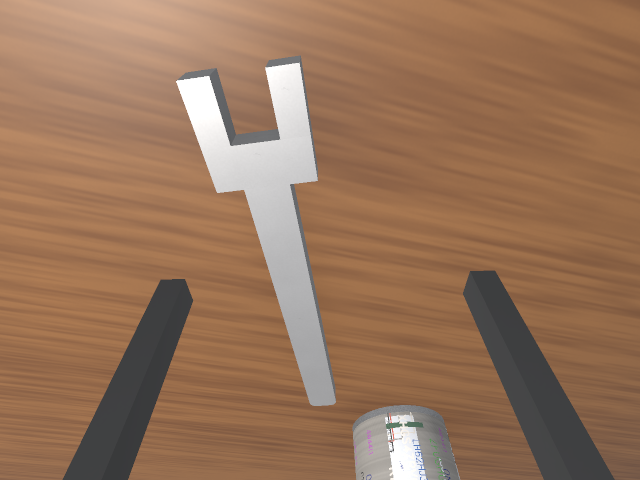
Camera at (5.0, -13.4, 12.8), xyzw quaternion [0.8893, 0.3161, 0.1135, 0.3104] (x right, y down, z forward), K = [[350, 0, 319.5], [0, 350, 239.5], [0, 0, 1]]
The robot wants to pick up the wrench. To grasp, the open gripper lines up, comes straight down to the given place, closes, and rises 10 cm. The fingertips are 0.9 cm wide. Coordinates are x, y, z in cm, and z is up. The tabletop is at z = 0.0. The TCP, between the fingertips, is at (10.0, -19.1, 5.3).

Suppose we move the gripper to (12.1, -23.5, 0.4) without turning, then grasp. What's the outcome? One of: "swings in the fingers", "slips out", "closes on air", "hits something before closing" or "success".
success

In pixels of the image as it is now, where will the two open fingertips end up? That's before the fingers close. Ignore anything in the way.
(216, 279) and (383, 275)

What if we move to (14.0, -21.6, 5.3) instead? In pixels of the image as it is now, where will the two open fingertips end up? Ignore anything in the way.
(256, 367) and (474, 362)

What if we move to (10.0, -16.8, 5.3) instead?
(228, 241) and (535, 232)

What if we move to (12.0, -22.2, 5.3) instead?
(201, 354) and (428, 349)

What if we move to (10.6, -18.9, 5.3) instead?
(210, 291) and (481, 284)

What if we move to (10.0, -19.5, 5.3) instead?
(184, 293) and (454, 286)

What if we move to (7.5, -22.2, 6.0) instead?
(60, 320) and (333, 313)

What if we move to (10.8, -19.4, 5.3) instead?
(209, 301) and (473, 294)
